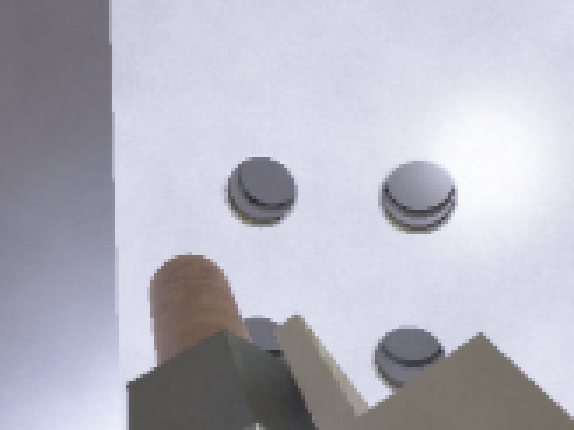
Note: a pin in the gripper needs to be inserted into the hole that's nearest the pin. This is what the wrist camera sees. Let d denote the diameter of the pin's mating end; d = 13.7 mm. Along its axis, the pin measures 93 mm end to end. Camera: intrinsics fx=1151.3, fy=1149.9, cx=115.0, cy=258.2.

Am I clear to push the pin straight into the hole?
Not yet. Tilt the pin's rear end 15° left and 4° down in the image, pivoting on its leading end. Move the pin 3.0 mm right and 4.2 mm up in the image. Then guide it straight in.
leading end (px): [189, 293]
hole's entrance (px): [260, 191]
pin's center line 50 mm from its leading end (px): [213, 394]
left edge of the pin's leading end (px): [148, 292]
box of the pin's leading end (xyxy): [149, 254, 229, 331]
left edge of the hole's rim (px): [225, 189]
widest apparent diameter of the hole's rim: 69 px
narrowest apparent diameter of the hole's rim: 67 px
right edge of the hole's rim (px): [295, 193]
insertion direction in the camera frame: [0.26, -0.28, 0.92]
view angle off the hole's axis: 15°
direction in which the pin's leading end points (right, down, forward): [0.00, -0.23, 0.97]
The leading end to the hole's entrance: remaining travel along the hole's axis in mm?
Unclear from this far: about 56 to 82 mm. A closer look would help.
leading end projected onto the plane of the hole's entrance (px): [245, 209]
